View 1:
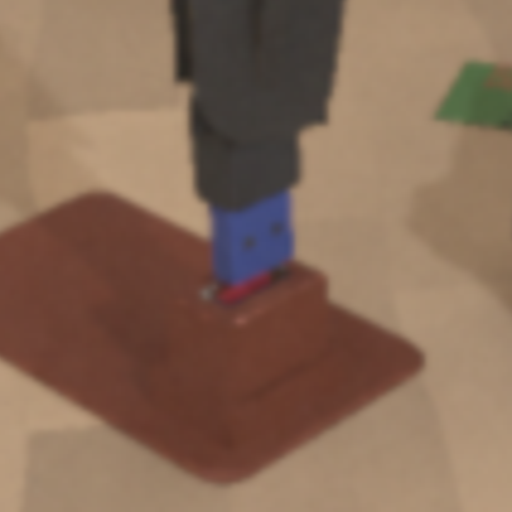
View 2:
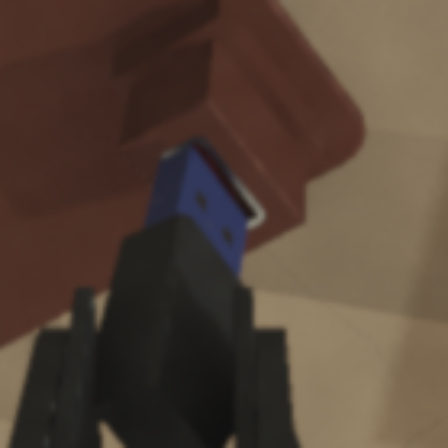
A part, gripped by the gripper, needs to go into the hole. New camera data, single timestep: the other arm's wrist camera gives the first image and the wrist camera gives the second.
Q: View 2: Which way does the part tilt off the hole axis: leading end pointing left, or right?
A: Right
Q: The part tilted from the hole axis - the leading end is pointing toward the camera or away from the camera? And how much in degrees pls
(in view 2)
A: Toward, 3 degrees
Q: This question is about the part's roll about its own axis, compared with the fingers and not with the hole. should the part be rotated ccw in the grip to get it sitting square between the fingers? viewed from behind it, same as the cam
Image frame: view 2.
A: no
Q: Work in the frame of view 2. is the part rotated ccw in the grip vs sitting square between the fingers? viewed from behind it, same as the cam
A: yes
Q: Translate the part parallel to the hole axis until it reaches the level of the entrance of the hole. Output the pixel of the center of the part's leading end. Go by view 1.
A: (255, 279)
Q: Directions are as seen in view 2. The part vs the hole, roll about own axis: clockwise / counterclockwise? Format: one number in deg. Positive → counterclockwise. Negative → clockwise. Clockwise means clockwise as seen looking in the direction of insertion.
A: -2
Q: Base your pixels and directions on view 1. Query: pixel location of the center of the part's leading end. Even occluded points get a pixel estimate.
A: (255, 266)
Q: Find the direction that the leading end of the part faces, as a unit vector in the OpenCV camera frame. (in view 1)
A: [0.05, 0.87, 0.50]
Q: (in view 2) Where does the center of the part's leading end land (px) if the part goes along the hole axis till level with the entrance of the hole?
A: (205, 178)
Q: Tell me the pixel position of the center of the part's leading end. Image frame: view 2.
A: (204, 190)
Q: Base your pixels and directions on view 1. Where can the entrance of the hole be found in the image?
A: (247, 283)
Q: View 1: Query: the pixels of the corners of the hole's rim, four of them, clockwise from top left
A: (205, 293), (265, 261), (289, 272), (229, 305)
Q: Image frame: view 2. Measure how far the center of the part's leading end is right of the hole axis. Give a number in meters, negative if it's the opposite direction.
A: -0.0010
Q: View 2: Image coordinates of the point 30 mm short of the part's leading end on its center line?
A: (160, 418)
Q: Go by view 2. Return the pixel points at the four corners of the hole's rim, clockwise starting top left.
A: (165, 159), (199, 140), (260, 216), (226, 234)
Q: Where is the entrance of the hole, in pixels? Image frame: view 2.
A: (212, 187)
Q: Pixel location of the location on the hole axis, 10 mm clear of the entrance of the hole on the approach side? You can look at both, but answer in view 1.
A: (247, 222)
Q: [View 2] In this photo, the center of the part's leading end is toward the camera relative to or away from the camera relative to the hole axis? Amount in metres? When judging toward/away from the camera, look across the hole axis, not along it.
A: Toward, 0.0012 m
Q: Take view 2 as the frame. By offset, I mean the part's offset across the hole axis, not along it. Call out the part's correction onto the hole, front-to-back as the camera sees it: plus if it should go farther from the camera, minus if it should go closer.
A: +1.2 mm
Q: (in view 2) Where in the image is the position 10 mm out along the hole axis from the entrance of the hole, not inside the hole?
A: (207, 248)
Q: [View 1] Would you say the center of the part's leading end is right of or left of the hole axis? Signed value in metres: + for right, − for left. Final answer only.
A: +0.0011
